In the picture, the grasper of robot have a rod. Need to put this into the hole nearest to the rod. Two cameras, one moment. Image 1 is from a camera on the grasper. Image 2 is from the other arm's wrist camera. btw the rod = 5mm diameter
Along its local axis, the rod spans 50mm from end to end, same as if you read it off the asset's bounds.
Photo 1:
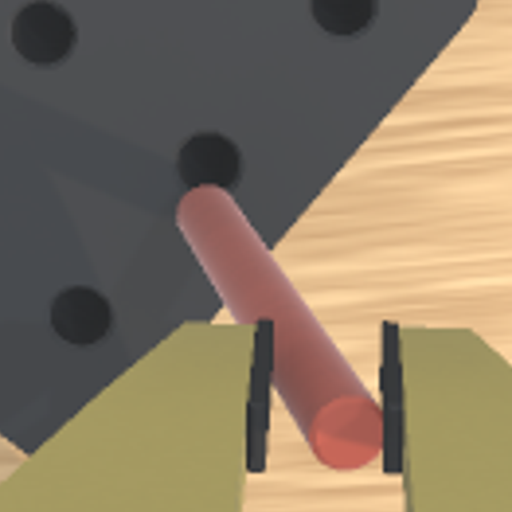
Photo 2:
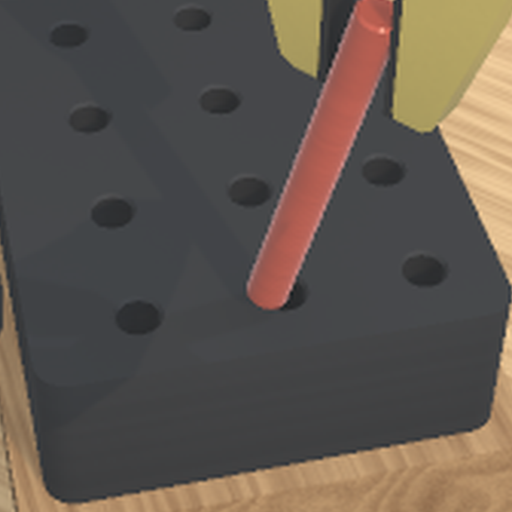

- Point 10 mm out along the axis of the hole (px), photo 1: [199, 199]
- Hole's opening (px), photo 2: [283, 291]

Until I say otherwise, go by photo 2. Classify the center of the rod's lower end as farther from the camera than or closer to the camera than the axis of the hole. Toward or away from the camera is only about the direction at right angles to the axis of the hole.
Closer

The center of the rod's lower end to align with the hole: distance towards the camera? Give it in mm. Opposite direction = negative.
-2.7
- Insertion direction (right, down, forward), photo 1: [0.02, -0.25, 0.97]
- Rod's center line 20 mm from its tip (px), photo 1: [253, 287]

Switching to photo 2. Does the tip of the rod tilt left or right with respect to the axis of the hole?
Left

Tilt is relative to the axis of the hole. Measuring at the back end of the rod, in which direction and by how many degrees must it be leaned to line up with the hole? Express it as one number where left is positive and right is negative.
+12°
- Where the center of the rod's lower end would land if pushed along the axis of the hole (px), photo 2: [266, 307]
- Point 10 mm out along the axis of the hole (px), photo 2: [286, 233]
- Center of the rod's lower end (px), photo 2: [266, 292]

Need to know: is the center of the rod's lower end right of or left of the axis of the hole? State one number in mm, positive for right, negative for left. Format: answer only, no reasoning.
-2.0

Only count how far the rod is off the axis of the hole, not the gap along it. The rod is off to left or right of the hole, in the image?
Left
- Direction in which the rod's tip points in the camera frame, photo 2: [-0.22, 0.62, 0.75]
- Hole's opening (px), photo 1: [207, 165]

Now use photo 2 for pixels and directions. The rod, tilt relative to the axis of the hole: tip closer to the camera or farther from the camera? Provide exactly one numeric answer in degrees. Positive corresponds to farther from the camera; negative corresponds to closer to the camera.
8

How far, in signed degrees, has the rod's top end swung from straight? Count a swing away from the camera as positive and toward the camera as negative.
-8°
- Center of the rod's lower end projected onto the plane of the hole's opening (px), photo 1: [207, 203]
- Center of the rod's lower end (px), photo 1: [205, 213]

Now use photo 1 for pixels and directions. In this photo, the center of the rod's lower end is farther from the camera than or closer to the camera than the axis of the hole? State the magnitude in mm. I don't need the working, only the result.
3.3 mm farther
